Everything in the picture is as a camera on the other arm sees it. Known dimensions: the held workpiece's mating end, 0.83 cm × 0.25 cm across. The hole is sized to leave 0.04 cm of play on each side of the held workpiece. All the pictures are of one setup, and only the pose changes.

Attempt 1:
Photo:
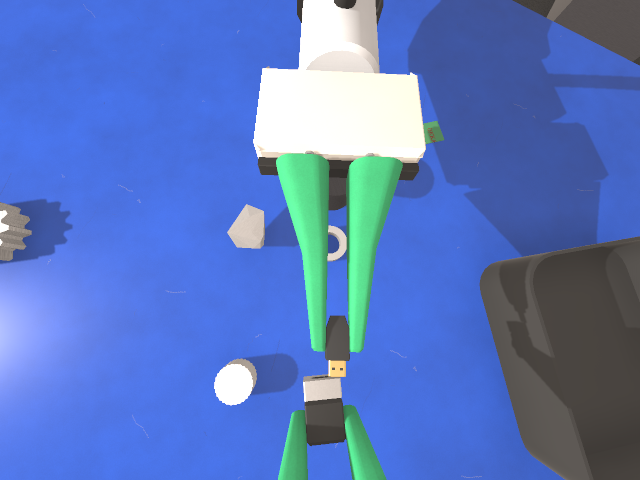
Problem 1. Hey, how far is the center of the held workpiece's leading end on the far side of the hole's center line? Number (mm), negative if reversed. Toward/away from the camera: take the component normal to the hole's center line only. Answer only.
-4.3
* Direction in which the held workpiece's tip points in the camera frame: [-0.03, 0.95, -0.32]
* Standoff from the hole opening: 0.6 mm

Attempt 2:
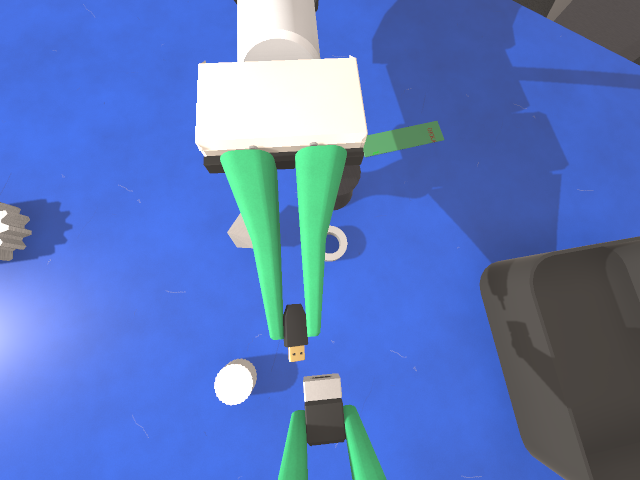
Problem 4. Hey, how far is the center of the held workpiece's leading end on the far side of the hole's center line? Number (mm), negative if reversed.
+2.3
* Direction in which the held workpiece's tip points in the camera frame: [0.08, 0.96, -0.27]
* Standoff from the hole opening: 7.9 mm

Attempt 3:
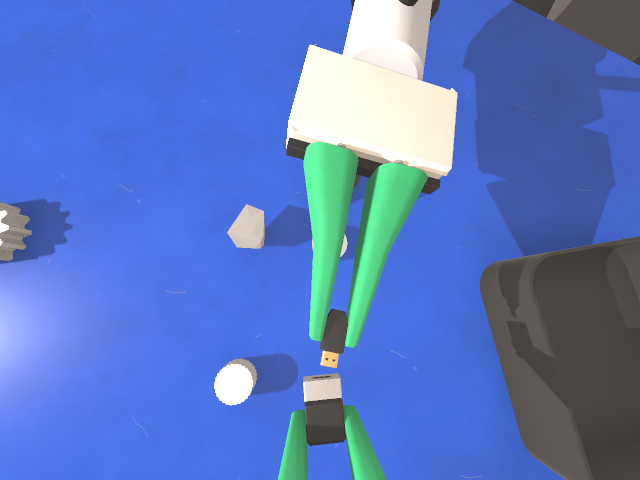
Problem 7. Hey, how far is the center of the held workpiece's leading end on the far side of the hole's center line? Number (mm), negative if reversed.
+1.7
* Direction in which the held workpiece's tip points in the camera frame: [-0.20, 0.94, -0.27]
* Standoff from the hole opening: 4.1 mm

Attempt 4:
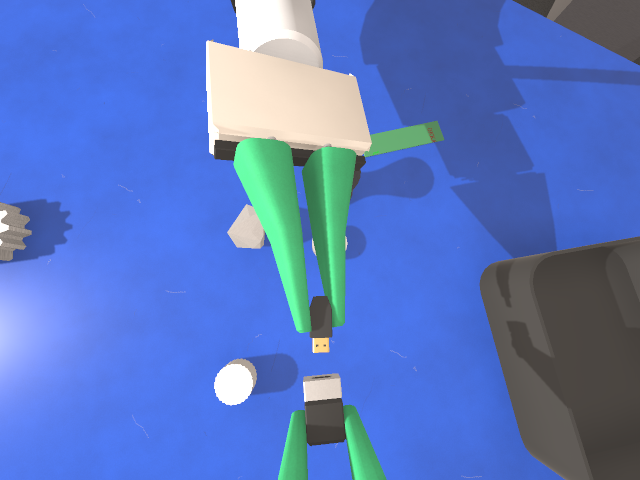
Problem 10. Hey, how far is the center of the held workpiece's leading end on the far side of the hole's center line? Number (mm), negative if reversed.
+1.9
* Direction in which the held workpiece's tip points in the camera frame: [0.01, 0.97, -0.25]
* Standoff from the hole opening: 10.8 mm

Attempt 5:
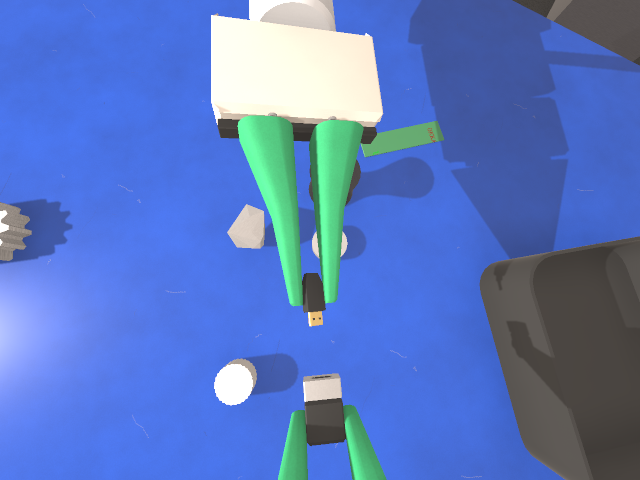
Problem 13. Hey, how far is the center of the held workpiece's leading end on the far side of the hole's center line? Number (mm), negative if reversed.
+4.6
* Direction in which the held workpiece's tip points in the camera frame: [0.11, 0.96, -0.27]
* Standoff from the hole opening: 23.5 mm

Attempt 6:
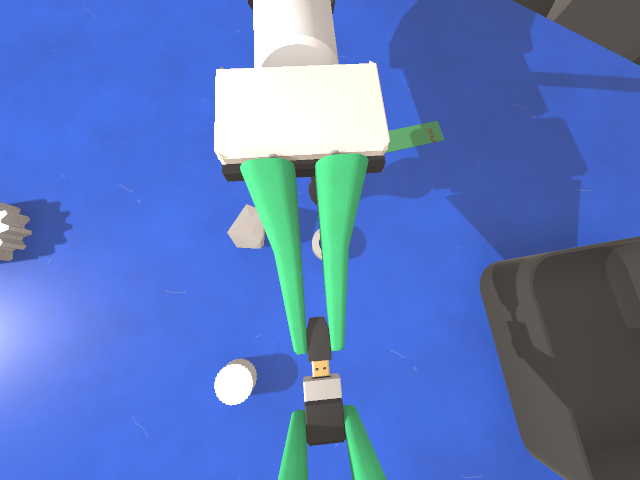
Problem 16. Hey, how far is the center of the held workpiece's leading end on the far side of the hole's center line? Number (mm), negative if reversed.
0.0
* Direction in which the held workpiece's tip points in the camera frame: [0.08, 0.96, -0.27]
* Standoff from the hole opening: 0.6 mm

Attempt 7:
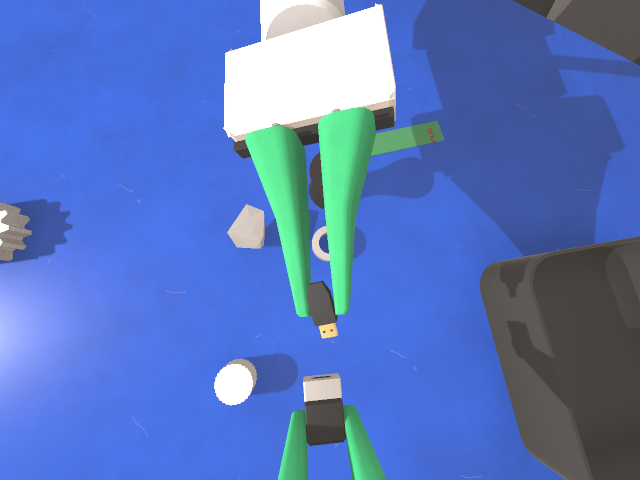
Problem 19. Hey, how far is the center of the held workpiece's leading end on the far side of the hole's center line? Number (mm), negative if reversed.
-2.9
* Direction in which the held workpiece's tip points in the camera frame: [0.26, 0.96, 0.03]
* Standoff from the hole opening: 18.1 mm

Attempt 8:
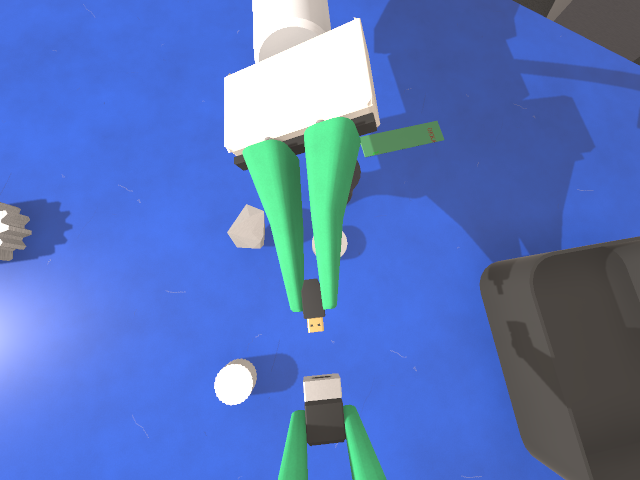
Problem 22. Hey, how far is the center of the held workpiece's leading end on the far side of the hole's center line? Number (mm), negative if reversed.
+5.5
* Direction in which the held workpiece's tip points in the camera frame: [0.11, 0.96, -0.27]
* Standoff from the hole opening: 20.4 mm
